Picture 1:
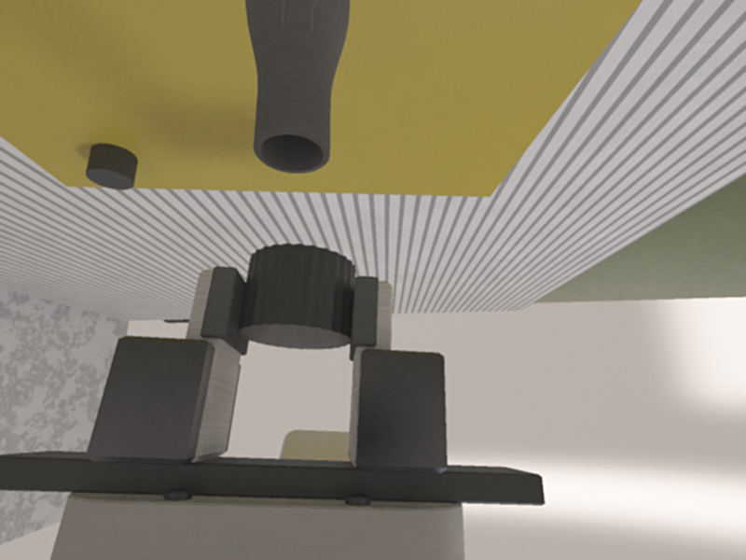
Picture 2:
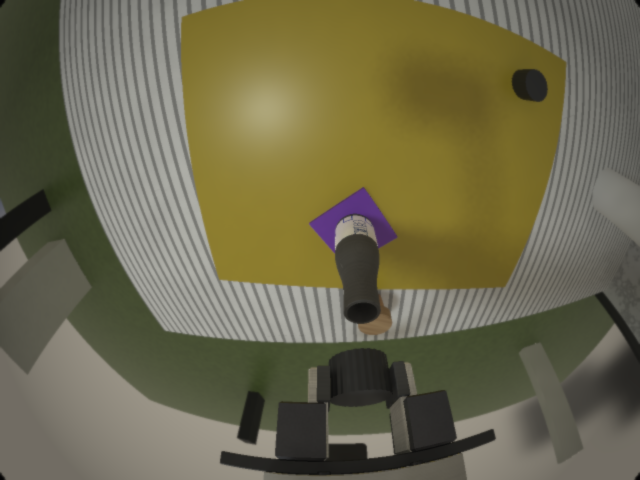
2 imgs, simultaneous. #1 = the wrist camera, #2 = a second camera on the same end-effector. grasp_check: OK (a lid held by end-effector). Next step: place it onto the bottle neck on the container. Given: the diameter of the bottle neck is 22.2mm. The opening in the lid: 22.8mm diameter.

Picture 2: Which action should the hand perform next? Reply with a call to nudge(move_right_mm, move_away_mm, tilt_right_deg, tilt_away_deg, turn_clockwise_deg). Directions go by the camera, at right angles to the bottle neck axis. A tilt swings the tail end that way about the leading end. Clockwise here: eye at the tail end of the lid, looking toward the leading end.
nudge(3.9, 2.6, -3, -5, 0)
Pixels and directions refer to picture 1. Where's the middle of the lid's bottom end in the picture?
[304, 266]
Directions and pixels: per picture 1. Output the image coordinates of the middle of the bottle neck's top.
[292, 154]
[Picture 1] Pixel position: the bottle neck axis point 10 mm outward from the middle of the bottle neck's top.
[291, 184]
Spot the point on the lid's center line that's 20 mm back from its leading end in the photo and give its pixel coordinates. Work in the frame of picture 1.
[296, 338]
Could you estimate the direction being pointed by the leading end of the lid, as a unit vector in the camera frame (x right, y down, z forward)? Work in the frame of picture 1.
[0.04, -0.93, 0.36]
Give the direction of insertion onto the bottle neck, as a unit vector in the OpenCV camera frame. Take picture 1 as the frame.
[-0.02, -0.96, 0.28]
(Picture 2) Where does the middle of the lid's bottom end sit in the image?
[357, 361]
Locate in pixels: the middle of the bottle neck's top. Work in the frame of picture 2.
[362, 312]
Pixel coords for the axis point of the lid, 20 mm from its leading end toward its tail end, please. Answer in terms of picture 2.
[361, 399]
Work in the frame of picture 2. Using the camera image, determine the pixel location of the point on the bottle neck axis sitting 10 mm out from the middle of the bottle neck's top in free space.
[363, 326]
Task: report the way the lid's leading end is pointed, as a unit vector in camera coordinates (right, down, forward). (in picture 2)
[0.00, -0.60, 0.80]
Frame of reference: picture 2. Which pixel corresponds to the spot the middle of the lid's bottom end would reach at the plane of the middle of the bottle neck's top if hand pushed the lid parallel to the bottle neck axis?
[355, 310]
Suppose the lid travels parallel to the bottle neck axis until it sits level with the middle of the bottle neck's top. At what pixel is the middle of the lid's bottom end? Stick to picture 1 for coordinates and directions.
[307, 158]
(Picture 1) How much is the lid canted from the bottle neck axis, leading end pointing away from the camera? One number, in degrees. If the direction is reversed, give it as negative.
4.3
